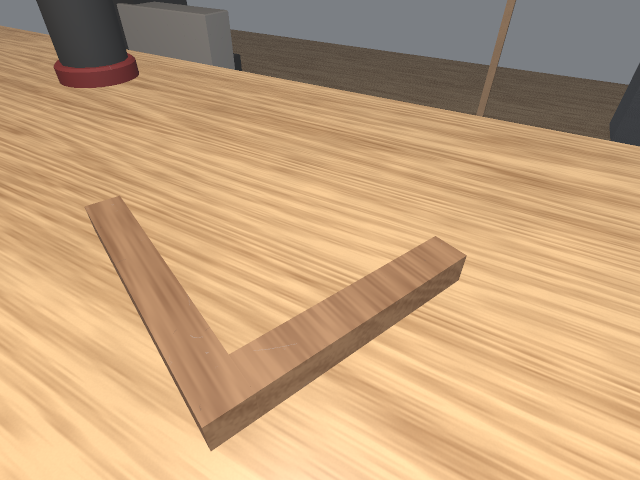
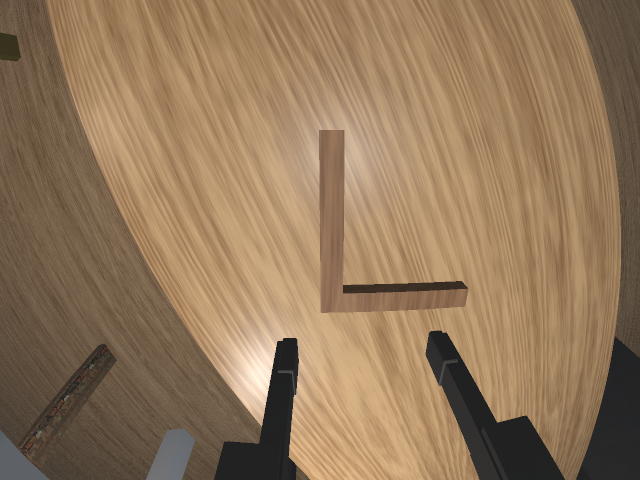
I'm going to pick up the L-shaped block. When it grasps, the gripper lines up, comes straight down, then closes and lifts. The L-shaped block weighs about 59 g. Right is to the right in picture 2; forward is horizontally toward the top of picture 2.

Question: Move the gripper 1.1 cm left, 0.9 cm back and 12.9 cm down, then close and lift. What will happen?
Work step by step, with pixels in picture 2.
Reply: Open fingertips: [294, 264] and [369, 262]
Their height above the table: 2.1 cm
Way in: clear.
Between the pads: nothing. They close 0.3 cm short of it.
Answer: The fingers miss it, and close on air.
